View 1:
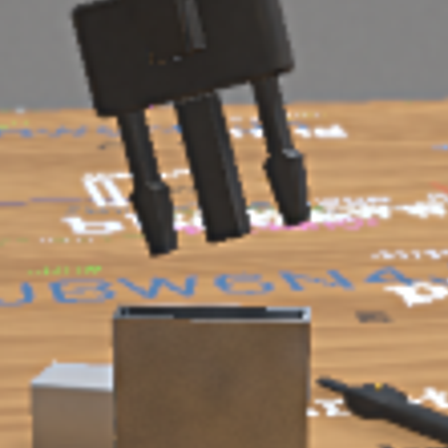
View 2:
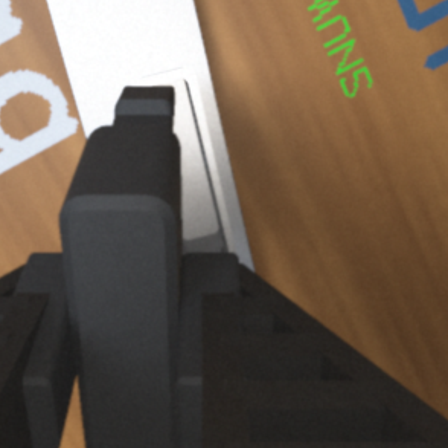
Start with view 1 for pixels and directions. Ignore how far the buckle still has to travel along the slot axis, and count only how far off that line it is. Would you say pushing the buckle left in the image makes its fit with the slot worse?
No
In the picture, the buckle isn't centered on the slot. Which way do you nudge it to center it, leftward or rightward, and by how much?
Leftward, 3.3 mm
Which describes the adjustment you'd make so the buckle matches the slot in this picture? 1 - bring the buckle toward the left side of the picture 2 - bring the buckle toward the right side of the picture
1
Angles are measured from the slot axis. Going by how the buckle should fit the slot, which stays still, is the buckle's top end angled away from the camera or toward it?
The top end is angled 7.8 degrees away from the camera.
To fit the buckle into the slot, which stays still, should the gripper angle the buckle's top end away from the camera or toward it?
Angle the top end 7.8 degrees toward the camera.
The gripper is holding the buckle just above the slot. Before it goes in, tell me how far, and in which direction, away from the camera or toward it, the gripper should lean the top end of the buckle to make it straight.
7.8 degrees, toward the camera
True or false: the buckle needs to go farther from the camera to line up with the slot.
False
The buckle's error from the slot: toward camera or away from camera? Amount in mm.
Away from camera, 4.9 mm.
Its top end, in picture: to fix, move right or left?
right
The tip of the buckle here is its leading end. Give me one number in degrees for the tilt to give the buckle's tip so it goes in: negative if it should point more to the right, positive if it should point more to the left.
+13.7°
